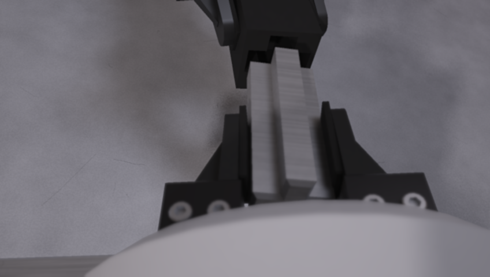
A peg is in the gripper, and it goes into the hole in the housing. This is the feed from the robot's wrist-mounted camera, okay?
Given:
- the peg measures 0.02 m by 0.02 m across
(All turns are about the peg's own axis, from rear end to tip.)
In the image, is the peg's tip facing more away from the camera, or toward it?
away

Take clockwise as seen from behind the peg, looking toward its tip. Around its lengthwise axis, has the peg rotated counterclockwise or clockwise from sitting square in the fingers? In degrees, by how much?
13 degrees clockwise
